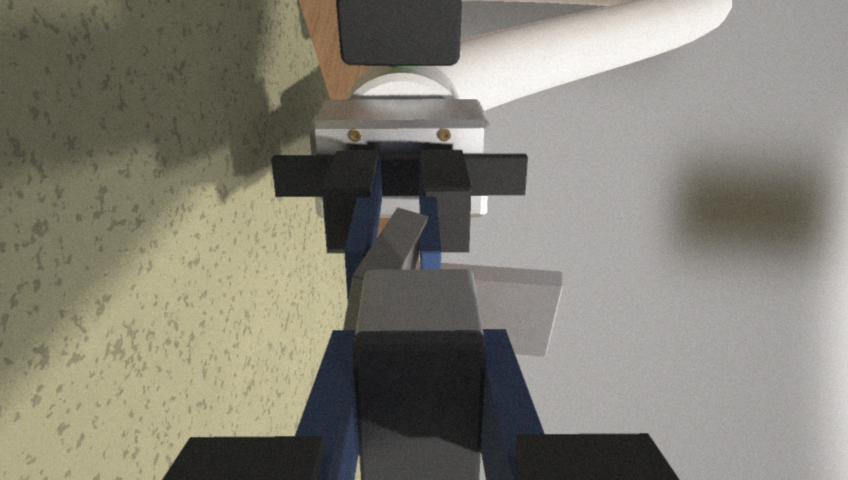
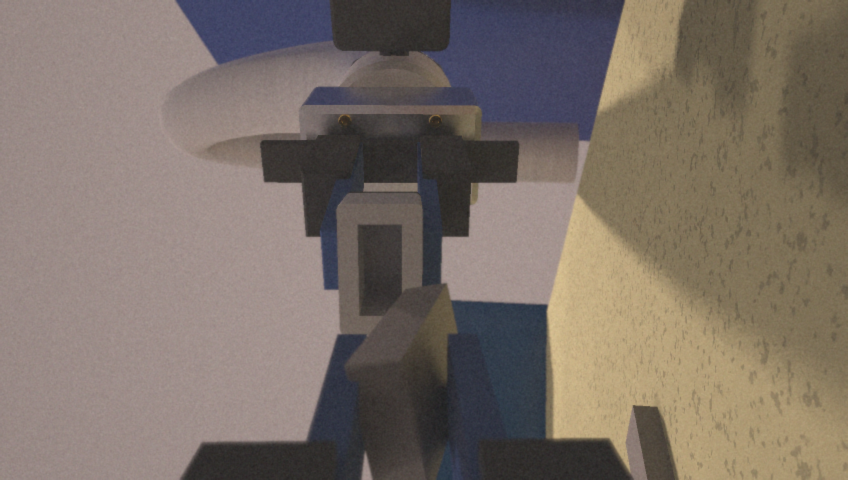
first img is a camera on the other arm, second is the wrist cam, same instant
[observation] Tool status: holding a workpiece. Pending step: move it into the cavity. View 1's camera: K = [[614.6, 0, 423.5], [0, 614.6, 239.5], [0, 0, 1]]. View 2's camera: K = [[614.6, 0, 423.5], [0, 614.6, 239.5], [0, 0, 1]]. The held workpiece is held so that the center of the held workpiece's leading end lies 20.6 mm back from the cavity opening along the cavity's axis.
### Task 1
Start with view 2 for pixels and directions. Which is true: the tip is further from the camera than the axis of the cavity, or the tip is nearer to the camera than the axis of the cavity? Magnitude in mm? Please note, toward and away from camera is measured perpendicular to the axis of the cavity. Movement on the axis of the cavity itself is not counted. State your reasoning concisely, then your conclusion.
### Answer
View 2: tip at (436, 333), cavity at (380, 270)
View 1: tip at (363, 319), cavity at (419, 342)
Let g be the gap along the axis, d the offset away from view 2's camera, and s the offset to the right in view 2
s ≈ 13.1 mm
In view 2 it looks 11.0 mm out along the axis: 0.26 g + 0.95 d - 0.16 s = 11.0
In view 1 it looks 5.3 mm out along the axis: 0.58 g - 0.81 d - 0.01 s = 5.3
Solving: g = 20.7 mm, d = 8.1 mm
=> Further, 8.1 mm
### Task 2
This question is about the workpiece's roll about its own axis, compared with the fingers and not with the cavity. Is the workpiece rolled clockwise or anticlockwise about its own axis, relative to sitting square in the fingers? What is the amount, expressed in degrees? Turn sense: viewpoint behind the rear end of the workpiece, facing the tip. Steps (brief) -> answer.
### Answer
Across its tip, its midline runs from (418, 335) to (455, 330)
Square in the fingers, that would run from (417, 331) to (456, 334)
So it's rolled about 12° anticlockwise
=> Anticlockwise, 12°
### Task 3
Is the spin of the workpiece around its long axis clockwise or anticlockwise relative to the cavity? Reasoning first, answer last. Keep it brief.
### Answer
Across its tip, its midline runs from (418, 335) to (455, 330)
Matched to the cavity, that would run from (417, 331) to (456, 334)
So it's rolled about 12° anticlockwise
=> Anticlockwise
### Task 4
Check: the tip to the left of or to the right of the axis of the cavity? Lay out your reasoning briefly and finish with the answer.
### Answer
Tip at (436, 333), cavity at (380, 270)
Gap along the axis ≈ 20.6 mm
Pushed straight in, it lands at (433, 303)
Its miss has a component of 53.4 px to the right
Scale that way ≈ 4.08 px/mm
Offset = 53.4 / 4.08 = 13.1 mm
=> Right
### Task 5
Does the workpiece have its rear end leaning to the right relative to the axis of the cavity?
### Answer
No
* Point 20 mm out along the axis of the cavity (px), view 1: (419, 289)
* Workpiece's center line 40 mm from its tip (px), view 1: (404, 244)
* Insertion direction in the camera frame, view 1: [0.01, 0.44, -0.90]
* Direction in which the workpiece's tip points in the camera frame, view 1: [-0.21, 0.43, -0.88]
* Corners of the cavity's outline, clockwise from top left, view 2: (357, 224), (401, 224), (402, 315), (359, 316)
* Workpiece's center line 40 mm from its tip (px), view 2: (389, 426)
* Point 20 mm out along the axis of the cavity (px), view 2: (375, 295)
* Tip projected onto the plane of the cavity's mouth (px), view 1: (355, 376)
